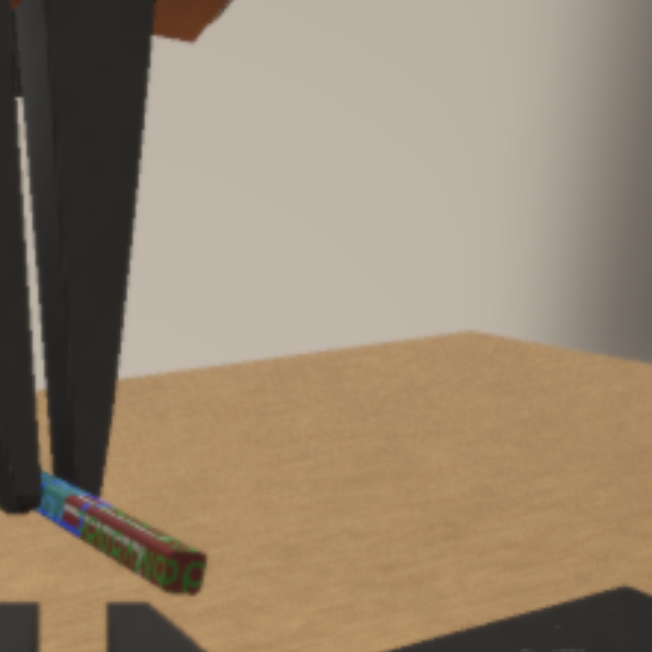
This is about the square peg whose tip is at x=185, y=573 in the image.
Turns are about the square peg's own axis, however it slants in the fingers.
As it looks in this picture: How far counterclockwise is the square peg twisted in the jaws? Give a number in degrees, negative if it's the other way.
-6
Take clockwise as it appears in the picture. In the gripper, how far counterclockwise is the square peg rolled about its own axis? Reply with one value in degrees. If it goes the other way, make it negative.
-6
